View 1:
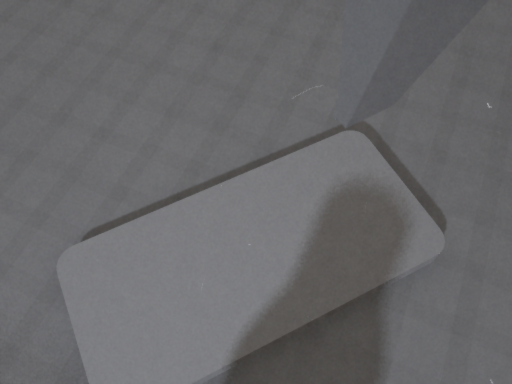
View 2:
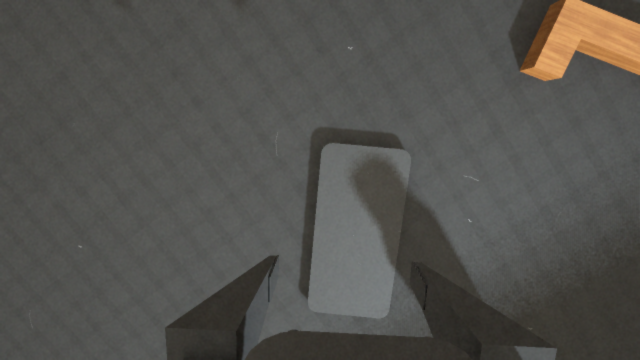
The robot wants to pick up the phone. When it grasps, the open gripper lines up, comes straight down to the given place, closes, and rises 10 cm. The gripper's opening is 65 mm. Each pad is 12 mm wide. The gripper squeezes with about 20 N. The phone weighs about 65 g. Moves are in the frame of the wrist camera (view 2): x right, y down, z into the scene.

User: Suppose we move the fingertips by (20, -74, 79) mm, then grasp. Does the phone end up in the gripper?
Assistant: No

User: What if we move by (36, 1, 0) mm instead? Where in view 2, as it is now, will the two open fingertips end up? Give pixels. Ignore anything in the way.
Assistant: (352, 267) and (484, 273)

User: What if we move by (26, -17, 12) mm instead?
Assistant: (330, 228) and (453, 234)

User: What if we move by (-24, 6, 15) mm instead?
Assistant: (238, 270) and (358, 275)

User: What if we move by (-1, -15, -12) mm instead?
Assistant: (272, 239) and (415, 246)

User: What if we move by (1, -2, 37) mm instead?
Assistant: (288, 245) and (394, 250)

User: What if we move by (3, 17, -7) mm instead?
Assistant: (283, 305) and (421, 312)

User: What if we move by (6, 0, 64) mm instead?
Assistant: (300, 240) and (392, 244)

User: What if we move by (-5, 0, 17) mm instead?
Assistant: (273, 257) and (391, 263)
